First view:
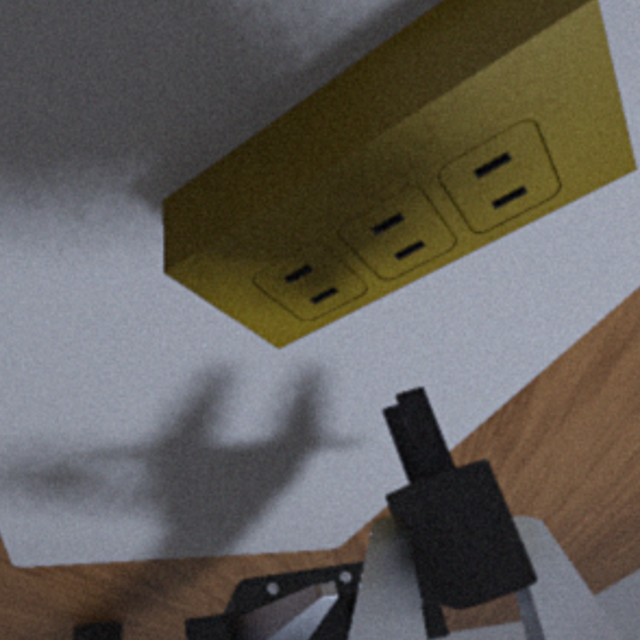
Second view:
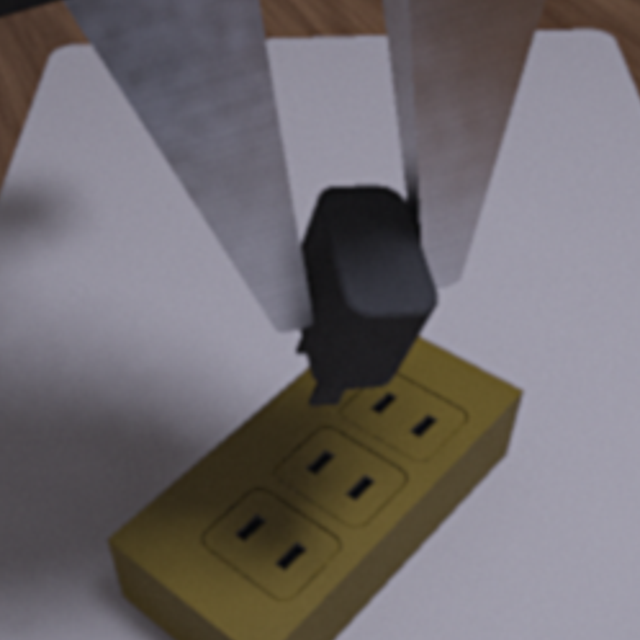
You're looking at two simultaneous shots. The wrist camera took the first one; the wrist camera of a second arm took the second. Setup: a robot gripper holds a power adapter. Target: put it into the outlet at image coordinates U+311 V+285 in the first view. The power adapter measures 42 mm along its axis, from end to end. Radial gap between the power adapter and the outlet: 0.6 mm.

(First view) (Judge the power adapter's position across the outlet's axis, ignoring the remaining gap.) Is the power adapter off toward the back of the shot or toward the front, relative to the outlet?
Toward the front

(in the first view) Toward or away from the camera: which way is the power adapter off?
Toward the camera

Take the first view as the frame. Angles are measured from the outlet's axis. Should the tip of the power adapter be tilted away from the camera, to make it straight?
Yes

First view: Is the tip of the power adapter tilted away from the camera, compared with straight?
No

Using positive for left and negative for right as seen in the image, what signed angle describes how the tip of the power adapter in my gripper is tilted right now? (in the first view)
7°

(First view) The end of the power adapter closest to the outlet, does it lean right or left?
It leans left.

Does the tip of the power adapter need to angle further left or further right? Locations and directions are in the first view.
Further right

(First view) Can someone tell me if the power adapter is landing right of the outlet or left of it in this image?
It's landing right of it.

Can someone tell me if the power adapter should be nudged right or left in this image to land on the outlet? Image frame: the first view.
It should be nudged left.

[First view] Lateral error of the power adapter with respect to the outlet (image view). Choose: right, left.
Right
